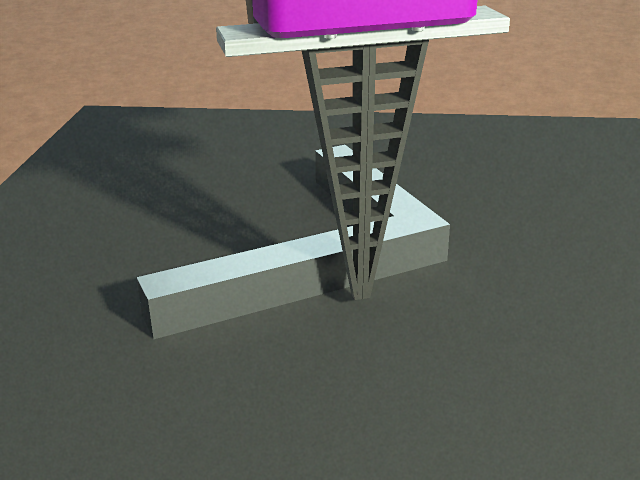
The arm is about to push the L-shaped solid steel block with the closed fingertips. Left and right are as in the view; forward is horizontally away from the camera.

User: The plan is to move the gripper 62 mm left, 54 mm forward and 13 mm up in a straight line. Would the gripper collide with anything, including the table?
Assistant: Yes.
